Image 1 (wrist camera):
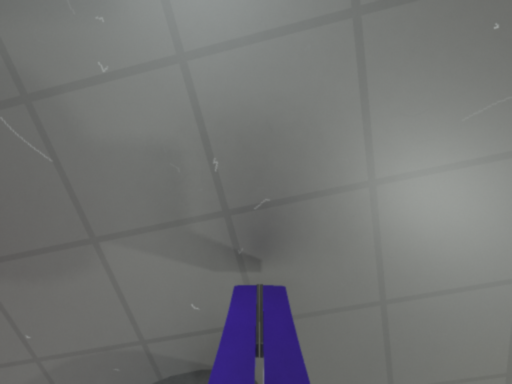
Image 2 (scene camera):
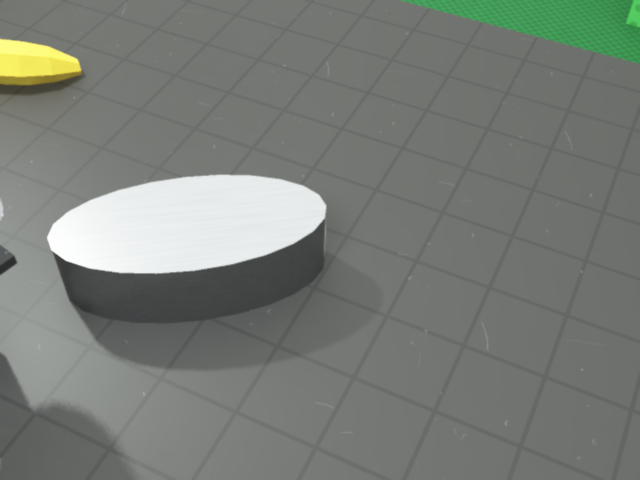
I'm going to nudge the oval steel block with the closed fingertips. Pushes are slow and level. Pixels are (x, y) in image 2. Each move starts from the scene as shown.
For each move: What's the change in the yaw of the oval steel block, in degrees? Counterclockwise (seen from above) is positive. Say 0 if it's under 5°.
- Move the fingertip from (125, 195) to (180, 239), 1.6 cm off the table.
0
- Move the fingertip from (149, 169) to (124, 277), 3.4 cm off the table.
44
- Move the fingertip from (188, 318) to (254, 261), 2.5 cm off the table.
18
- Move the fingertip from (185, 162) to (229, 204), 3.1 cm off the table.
-18
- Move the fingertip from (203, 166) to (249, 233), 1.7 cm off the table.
-23
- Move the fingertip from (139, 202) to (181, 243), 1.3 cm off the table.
0
